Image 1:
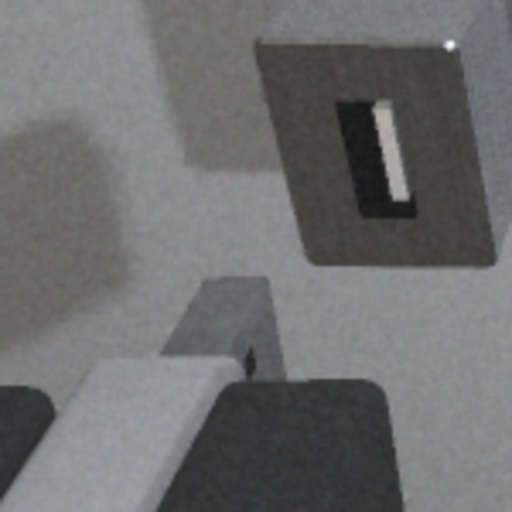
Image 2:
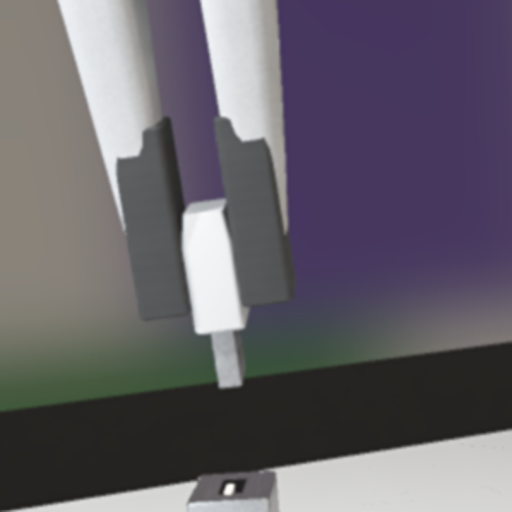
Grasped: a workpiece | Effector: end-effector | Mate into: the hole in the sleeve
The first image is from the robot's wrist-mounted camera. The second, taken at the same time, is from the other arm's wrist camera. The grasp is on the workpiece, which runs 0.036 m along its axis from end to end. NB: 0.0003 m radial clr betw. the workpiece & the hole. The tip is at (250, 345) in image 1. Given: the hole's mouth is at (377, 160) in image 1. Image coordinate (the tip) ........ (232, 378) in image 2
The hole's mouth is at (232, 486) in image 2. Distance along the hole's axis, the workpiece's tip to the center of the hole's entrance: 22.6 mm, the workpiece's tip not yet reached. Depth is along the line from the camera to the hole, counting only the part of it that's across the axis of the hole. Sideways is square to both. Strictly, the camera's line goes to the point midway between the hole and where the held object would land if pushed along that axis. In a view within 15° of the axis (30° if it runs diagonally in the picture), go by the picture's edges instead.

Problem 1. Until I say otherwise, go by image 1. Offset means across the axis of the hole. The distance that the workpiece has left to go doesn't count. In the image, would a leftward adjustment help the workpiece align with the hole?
No
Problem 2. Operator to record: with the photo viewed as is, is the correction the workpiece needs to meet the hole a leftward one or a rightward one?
Rightward
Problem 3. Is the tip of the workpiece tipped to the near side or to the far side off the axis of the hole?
Far side
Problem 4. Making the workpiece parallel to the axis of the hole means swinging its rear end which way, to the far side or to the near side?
Far side
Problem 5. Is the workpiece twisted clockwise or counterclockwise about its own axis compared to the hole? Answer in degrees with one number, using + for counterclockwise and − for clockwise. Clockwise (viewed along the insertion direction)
0
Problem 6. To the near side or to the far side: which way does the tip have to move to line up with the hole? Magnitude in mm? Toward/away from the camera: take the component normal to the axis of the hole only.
0.2 mm to the far side
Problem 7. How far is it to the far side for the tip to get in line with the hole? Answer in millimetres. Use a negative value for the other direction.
+0.2
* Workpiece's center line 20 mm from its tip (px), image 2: (217, 282)
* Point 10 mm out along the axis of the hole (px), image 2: (228, 438)
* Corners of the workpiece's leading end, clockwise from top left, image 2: (224, 370), (245, 368), (241, 385), (219, 388)
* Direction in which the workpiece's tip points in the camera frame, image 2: [0.14, 0.97, 0.21]
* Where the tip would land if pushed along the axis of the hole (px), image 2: (242, 487)
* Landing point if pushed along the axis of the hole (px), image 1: (350, 147)
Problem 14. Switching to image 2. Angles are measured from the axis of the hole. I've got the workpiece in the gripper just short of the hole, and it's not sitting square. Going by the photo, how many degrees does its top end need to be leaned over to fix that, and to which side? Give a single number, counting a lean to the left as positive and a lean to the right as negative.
-4°
